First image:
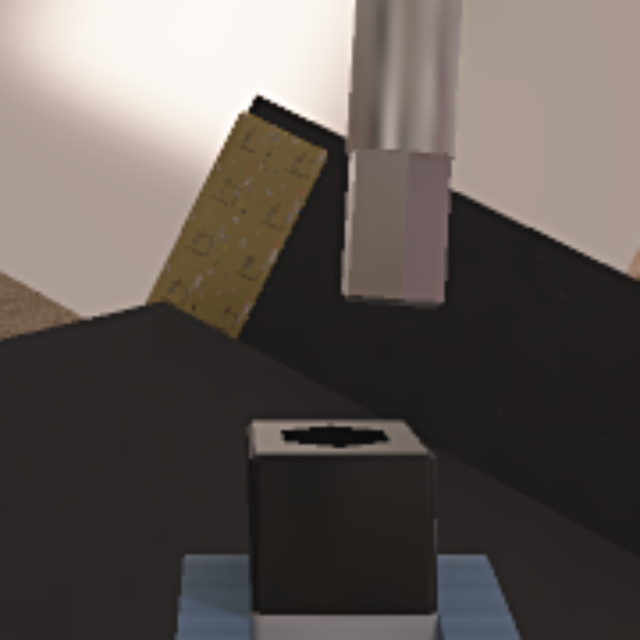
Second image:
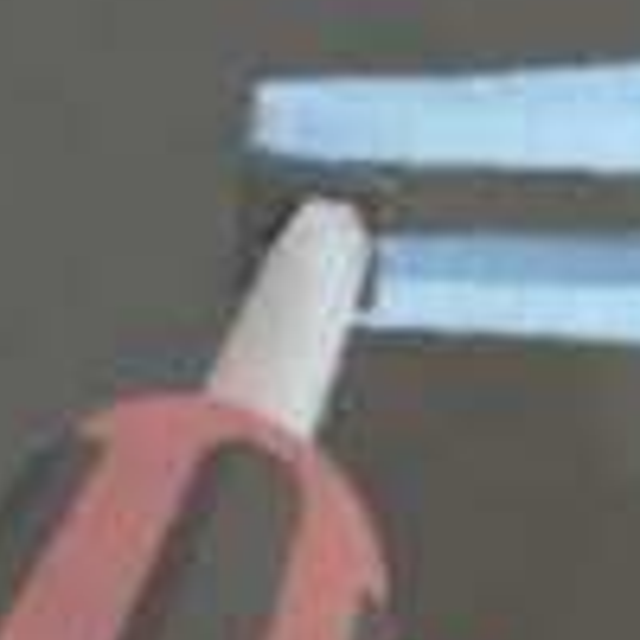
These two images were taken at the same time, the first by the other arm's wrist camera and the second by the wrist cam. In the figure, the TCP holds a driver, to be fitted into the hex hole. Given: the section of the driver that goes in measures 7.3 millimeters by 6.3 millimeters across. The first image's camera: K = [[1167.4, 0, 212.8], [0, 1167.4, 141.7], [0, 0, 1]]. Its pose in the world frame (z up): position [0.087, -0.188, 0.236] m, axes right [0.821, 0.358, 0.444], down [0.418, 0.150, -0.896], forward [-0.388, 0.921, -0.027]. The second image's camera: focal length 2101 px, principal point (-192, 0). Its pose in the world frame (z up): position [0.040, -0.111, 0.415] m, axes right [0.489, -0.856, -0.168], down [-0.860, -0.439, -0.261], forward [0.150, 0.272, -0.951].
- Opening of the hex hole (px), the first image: (334, 436)
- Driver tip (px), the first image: (391, 303)
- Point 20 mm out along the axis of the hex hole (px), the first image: (331, 143)
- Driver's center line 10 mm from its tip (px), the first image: (399, 155)
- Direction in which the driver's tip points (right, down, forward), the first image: [-0.07, 0.99, -0.10]
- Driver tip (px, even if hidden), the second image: (327, 238)
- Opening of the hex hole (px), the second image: (307, 245)
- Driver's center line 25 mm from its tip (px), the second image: (298, 311)
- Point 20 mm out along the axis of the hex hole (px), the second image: (291, 318)
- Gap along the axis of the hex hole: 9.1 mm
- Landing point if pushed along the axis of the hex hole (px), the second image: (332, 208)
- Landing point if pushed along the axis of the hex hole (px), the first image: (393, 441)

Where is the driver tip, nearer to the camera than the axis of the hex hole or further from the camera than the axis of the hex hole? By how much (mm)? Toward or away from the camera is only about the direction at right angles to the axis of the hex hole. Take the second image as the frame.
Nearer, 3.9 mm

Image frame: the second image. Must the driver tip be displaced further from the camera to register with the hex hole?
Yes

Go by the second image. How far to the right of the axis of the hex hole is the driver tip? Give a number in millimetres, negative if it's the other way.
+1.5

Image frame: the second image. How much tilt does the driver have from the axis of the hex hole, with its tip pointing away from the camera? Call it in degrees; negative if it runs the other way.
+4

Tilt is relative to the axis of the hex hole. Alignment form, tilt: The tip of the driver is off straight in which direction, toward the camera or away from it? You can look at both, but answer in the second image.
The tip is off straight by 4° away from the camera.

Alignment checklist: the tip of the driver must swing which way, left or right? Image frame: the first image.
right

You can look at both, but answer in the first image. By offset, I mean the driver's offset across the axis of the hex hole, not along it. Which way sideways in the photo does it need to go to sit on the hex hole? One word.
left

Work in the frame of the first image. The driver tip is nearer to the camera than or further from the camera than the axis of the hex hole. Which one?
Nearer

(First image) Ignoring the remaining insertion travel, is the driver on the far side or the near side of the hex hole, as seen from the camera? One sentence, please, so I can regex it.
It is on the near side.

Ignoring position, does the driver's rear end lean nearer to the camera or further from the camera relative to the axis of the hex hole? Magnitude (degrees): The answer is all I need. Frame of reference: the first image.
Further, 2°
